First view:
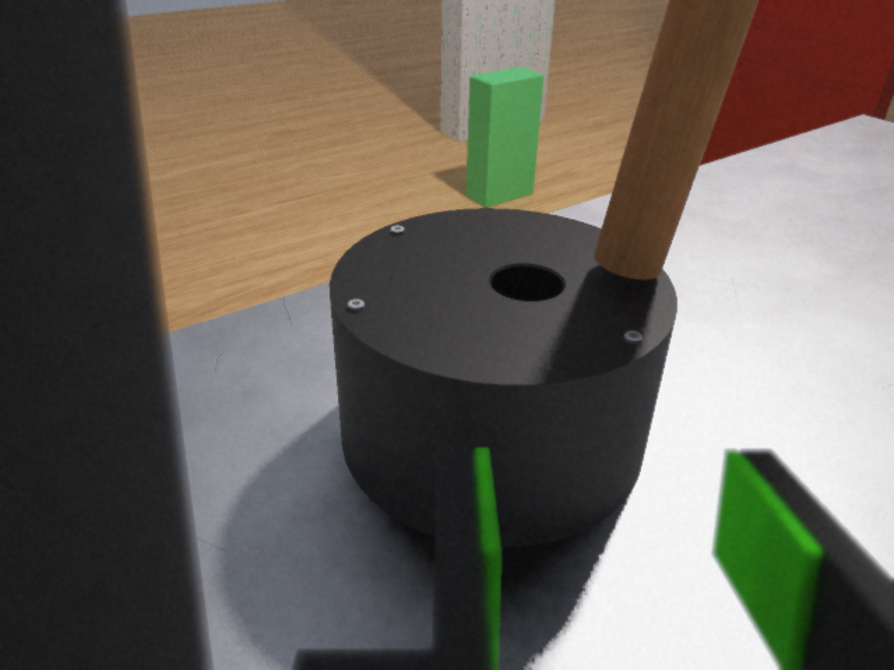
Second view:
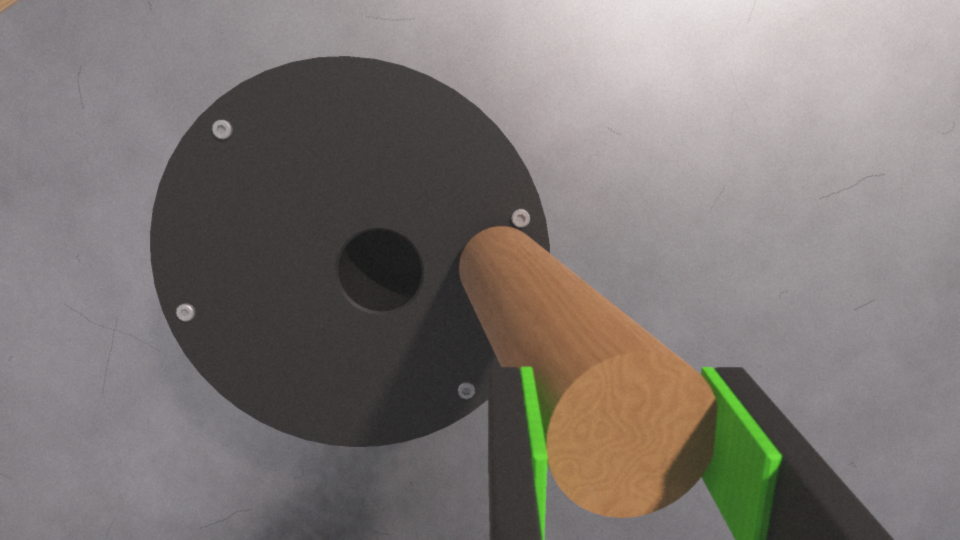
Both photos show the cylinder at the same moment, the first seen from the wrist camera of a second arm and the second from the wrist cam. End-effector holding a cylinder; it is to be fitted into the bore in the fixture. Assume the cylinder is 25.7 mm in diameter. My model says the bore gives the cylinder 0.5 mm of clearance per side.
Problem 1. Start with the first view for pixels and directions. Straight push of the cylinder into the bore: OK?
Not yet. Tilt the cylinder's rear end 8° left and 3° towards the camera, pivoting on its tip. Move the cylinder 35.6 mm left and 14.4 mm towards the camera. Then guide it straight in.
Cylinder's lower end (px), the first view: (627, 262)
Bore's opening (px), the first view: (527, 281)
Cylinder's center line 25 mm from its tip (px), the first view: (647, 200)
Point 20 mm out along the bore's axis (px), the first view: (531, 232)
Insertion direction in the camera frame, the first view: [-0.02, 0.83, 0.56]
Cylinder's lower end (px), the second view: (500, 267)
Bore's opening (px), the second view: (379, 271)
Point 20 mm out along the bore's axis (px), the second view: (368, 288)
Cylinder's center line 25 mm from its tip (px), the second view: (516, 287)
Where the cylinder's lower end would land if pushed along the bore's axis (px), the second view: (499, 263)
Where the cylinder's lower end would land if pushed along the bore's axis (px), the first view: (625, 274)

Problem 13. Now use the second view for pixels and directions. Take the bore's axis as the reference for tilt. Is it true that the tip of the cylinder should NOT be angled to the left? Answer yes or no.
yes
